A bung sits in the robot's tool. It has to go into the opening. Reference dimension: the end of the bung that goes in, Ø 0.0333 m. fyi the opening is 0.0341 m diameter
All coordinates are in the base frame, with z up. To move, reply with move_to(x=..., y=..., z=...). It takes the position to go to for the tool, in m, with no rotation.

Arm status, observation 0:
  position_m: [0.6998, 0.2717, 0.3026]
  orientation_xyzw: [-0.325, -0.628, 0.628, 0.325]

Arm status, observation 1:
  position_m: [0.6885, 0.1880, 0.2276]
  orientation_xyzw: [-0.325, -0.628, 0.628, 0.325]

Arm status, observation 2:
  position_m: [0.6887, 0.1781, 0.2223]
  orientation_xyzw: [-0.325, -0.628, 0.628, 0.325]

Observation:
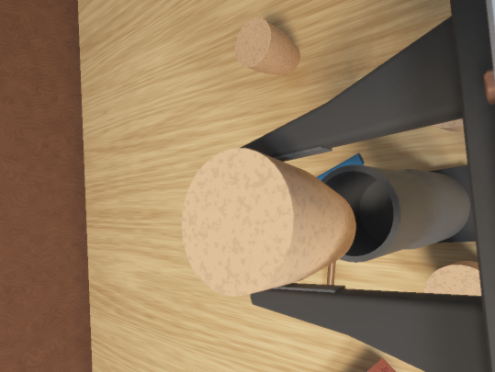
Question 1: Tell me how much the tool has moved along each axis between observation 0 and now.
[-0.0111, -0.0936, -0.0803]

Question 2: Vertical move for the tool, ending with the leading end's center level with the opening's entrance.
move_to(x=0.6887, y=0.1781, z=0.1936)

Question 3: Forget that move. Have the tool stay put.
move_to(x=0.6887, y=0.1781, z=0.2223)
